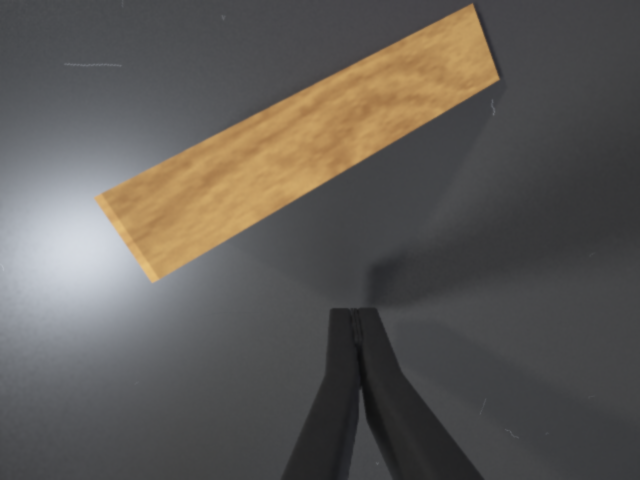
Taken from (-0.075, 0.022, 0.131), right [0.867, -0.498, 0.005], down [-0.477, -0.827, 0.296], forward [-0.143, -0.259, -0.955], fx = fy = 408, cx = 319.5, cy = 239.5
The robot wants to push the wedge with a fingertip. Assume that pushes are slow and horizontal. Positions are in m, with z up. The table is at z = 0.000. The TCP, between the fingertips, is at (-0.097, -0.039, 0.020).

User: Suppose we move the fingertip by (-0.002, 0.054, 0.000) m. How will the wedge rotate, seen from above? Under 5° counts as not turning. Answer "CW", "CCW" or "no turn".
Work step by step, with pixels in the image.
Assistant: The push goes from (353, 331) to (252, 181).
In the image, it goes mostly up.
The center of mass is at (279, 153).
The push's line passes left of the center of mass.
Pushing up, left of the center of mass, turns it clockwise.
Answer: CW

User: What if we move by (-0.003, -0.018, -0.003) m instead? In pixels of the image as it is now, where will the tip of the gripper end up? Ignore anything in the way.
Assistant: (370, 374)

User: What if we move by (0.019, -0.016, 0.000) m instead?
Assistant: (431, 342)

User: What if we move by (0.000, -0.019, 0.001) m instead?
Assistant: (382, 378)

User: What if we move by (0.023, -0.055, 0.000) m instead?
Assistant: (491, 427)

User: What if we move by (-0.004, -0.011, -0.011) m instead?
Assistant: (357, 345)
